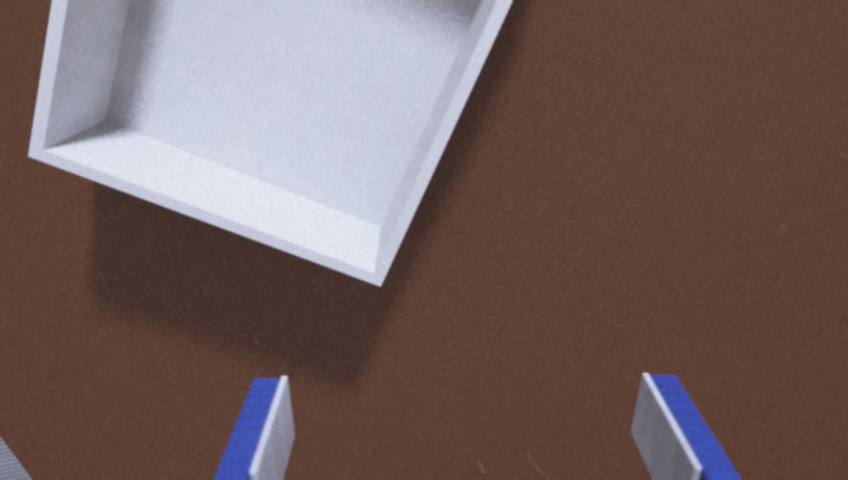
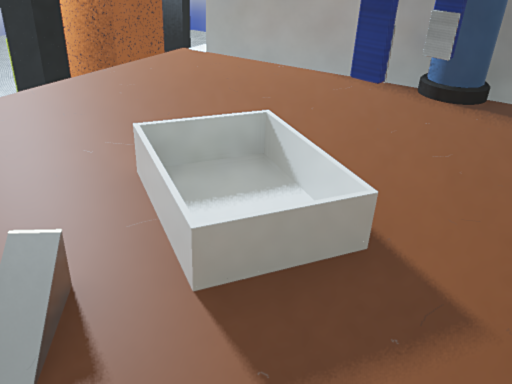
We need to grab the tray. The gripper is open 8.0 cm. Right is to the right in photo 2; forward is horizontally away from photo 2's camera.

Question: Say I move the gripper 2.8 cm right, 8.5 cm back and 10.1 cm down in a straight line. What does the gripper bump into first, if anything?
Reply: Nothing
